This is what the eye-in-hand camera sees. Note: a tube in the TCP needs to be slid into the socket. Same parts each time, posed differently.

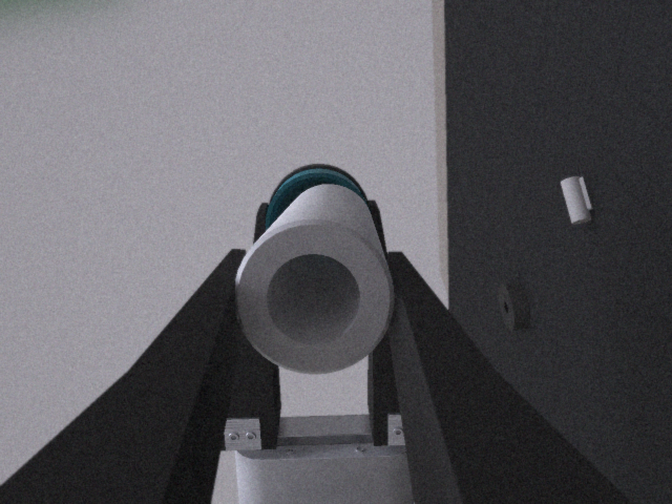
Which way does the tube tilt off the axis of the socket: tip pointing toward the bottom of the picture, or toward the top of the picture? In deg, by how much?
Down, 2 degrees
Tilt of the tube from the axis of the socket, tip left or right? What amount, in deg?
Right, 3 degrees
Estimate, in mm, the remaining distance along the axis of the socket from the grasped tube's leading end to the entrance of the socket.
Hard to tell from nearly end-on: probably 0 to 9 mm. A look from the side would help.

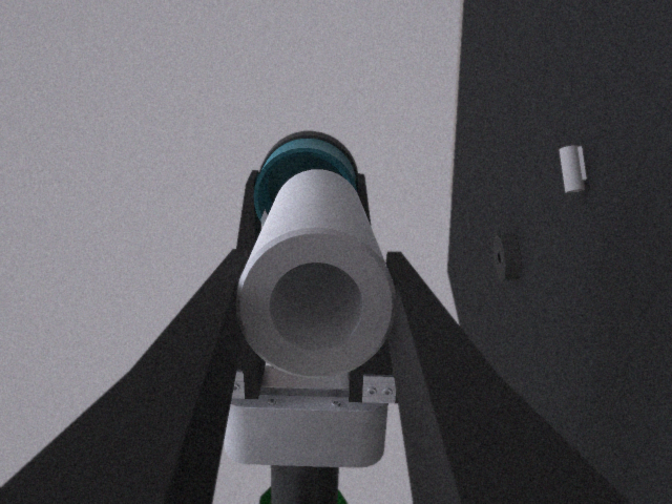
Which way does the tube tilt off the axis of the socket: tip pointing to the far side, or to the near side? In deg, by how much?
Far side, 7 degrees
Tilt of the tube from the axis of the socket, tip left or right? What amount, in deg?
Left, 1 degree
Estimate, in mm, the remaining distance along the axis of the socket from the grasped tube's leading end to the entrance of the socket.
12.8 mm

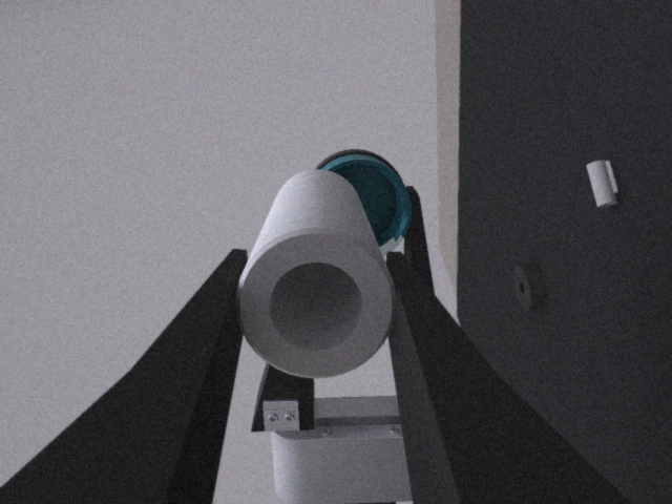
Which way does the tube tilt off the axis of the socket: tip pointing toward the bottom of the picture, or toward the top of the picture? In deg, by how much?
0 degrees
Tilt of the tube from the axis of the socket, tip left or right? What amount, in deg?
0 degrees
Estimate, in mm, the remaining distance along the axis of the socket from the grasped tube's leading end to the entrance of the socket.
Hard to tell from nearly end-on: probably 0 to 12 mm. A look from the side would help.

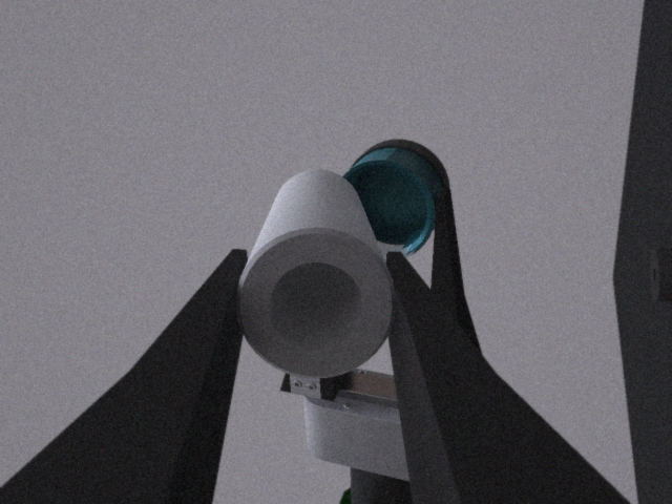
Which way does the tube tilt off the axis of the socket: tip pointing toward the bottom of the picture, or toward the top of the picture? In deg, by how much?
Down, 9 degrees
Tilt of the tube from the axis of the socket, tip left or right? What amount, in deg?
Left, 20 degrees
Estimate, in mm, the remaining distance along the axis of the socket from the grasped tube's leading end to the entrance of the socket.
13.6 mm

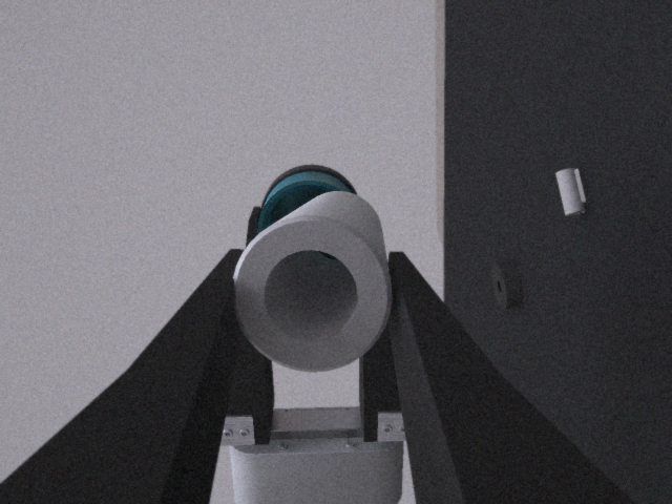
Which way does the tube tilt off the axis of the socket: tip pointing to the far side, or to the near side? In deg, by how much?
Far side, 8 degrees
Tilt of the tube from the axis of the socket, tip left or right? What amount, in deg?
Right, 5 degrees
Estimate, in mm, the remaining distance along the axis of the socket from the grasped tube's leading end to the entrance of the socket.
4.2 mm

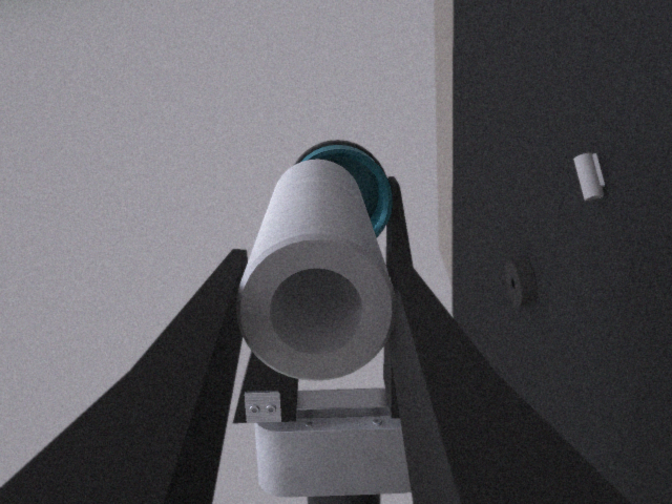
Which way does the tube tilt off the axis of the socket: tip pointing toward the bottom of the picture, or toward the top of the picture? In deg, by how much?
Up, 3 degrees
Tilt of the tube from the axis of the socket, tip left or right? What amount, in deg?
0 degrees
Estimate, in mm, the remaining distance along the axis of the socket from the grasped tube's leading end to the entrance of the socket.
Hard to tell from nearly end-on: probably 0 to 13 mm. A look from the side would help.

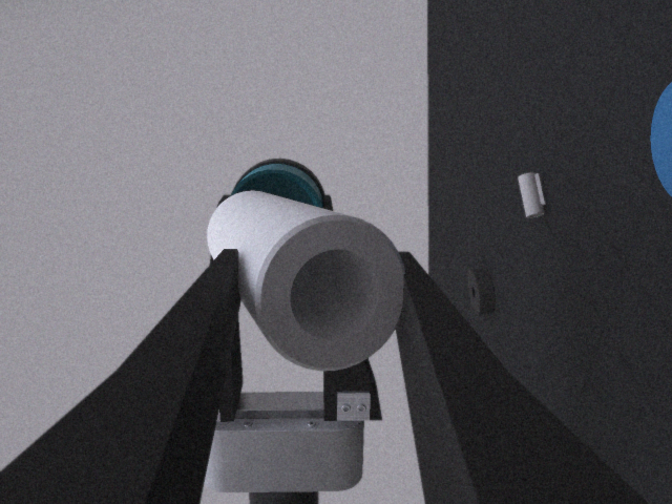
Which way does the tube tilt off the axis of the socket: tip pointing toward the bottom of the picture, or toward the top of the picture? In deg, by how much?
Down, 6 degrees
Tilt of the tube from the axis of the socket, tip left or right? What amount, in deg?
Left, 17 degrees
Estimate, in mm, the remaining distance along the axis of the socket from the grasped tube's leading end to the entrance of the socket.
Hard to tell from nearly end-on: probably 6 to 34 mm. A look from the side would help.
